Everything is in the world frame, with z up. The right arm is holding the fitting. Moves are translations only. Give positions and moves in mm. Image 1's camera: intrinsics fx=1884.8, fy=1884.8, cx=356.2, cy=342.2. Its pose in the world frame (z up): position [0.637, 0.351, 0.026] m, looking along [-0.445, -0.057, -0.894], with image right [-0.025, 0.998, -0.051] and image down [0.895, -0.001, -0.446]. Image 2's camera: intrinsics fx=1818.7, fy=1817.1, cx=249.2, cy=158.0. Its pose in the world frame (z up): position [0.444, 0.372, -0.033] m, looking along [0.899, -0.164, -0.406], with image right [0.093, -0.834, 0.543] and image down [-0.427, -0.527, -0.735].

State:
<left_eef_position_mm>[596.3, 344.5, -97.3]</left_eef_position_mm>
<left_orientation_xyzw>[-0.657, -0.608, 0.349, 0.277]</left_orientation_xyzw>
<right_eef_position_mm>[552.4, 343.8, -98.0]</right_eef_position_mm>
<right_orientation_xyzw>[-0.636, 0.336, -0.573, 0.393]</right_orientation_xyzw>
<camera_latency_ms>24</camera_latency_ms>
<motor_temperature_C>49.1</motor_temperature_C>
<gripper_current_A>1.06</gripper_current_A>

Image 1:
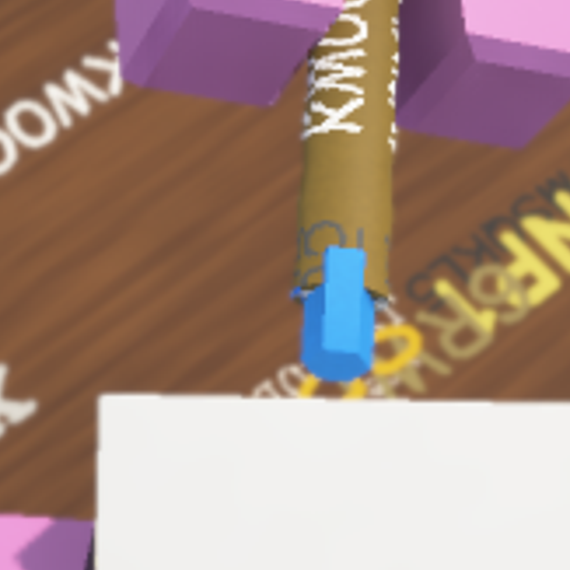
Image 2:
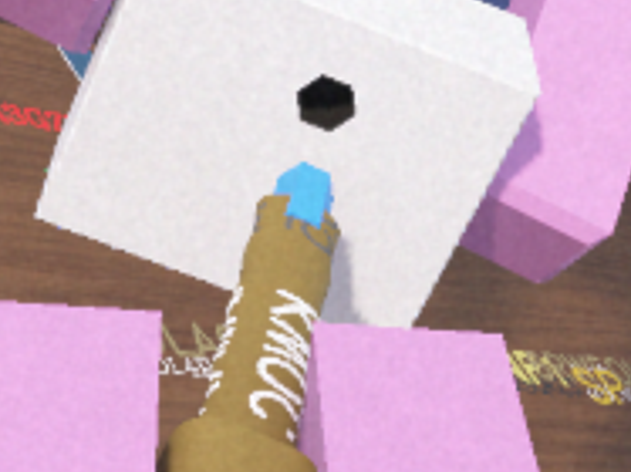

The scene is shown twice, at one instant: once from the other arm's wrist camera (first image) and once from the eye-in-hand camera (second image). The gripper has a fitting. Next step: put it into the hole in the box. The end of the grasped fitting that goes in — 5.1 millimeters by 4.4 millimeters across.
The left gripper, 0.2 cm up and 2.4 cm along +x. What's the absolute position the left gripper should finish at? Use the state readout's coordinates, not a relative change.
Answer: [620.3, 344.5, -95.3]
